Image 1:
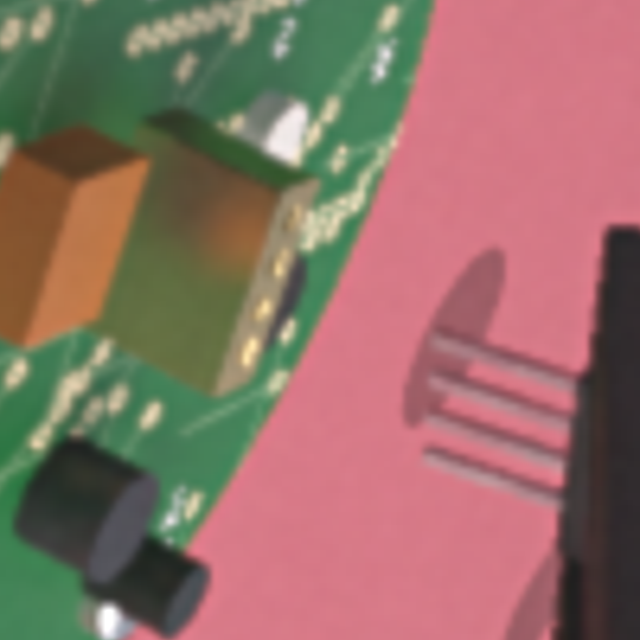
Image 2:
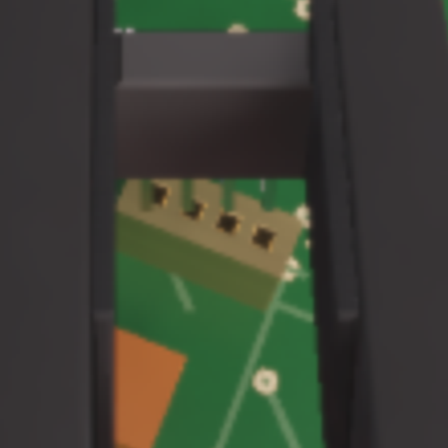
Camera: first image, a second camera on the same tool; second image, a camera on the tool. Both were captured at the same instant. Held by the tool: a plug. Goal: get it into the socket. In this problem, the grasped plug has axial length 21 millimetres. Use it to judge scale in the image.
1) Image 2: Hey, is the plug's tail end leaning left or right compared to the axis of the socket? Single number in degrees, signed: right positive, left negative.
-6
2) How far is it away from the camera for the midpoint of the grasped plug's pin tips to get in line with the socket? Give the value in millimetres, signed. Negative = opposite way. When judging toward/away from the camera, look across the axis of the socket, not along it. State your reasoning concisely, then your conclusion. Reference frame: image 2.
Image 2: tip at (206, 206), socket at (209, 214)
Image 1: tip at (429, 395), socket at (267, 287)
Let g be the gap along the axis, d the offset away from image 2's camera, and s the offset to the right in image 2
s ≈ -0.4 mm
In image 2 it looks 0.4 mm out along the axis: 0.3 g + 0.95 d = 0.4
In image 1 it looks 9.5 mm out along the axis: 0.94 g + 0.3 d + 0.15 s = 9.5
Solving: g = 11.2 mm, d = -3.1 mm
=> 3.1
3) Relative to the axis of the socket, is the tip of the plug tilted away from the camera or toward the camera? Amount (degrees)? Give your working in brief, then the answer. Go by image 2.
Tip at (206, 206)
20 mm back along its center line: (214, 61)
If it were straight, that would be at (242, 102)
The difference has a component of 30.8 px away from the camera
At about 16.73 px/mm, that's 30.8 / 16.73 = 1.8 mm
Its tail end leans asin(1.8 / 20) = 5° that way, so its tip points toward the camera
=> toward, 5 degrees
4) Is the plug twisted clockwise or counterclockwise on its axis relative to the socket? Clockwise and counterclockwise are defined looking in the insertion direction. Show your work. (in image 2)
Across its tip, its midline runs from (139, 206) to (273, 206)
Matched to the socket, that would run from (144, 183) to (269, 229)
So it's rolled about 21° counterclockwise
=> counterclockwise
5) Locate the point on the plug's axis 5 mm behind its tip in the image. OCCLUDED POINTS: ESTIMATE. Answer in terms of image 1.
(523, 427)
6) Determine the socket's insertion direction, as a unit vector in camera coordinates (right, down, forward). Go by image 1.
[-0.87, -0.40, 0.30]
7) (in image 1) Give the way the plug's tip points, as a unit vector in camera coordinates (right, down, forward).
[-0.93, -0.28, 0.24]
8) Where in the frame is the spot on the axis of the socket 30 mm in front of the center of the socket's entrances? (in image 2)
(262, 63)
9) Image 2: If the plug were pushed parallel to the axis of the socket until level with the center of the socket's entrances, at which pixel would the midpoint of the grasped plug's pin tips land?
(189, 255)
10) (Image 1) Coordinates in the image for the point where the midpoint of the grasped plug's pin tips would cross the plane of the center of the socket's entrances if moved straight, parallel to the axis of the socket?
(240, 297)
